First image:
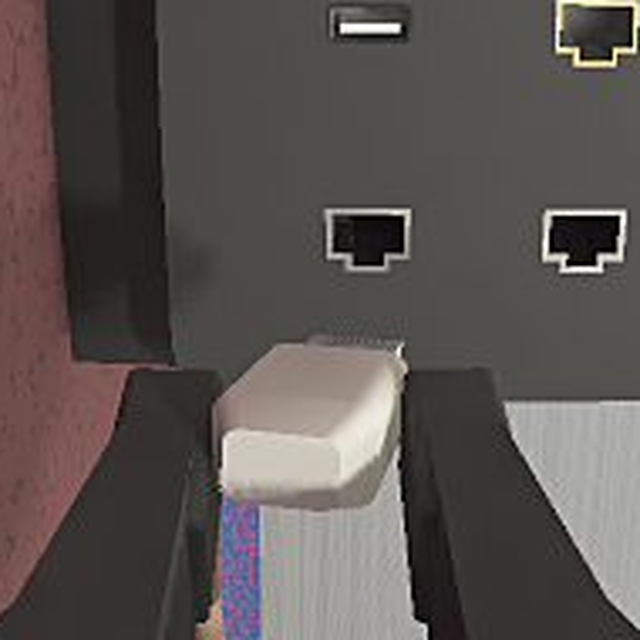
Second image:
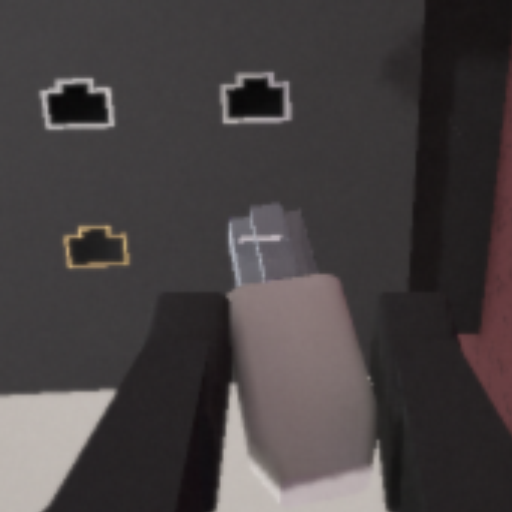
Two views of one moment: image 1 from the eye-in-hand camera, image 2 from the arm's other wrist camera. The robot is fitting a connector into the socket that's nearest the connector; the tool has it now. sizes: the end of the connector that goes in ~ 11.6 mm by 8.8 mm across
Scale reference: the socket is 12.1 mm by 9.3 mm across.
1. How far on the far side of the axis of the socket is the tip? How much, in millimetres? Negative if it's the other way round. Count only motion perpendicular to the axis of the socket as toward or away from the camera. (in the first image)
0.4
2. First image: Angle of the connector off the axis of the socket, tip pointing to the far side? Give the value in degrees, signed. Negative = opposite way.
13.0
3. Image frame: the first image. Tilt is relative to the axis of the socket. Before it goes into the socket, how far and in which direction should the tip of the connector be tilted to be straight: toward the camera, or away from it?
13.0° toward the camera
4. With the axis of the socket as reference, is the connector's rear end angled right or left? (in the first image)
left
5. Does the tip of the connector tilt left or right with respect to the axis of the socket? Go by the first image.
right
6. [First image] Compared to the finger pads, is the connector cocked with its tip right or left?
right
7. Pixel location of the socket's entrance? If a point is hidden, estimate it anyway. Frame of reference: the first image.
(367, 234)
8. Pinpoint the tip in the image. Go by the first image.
(357, 361)
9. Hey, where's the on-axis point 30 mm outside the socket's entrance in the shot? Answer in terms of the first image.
(364, 308)
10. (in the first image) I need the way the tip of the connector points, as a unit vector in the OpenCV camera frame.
[0.21, -0.03, 0.98]
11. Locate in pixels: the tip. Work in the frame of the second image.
(264, 227)
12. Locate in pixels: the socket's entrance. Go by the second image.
(256, 102)
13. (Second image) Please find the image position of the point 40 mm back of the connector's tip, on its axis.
(319, 459)
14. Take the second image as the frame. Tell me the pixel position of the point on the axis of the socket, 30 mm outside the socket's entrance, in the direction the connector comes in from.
(258, 177)
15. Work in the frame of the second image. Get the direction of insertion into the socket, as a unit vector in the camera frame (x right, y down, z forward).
[-0.06, -0.44, 0.90]
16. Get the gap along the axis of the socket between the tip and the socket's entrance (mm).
46.0 mm
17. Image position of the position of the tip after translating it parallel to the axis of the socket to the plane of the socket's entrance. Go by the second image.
(259, 100)
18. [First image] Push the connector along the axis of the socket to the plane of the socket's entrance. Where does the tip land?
(363, 236)
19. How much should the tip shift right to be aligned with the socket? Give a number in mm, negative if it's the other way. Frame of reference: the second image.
-0.7
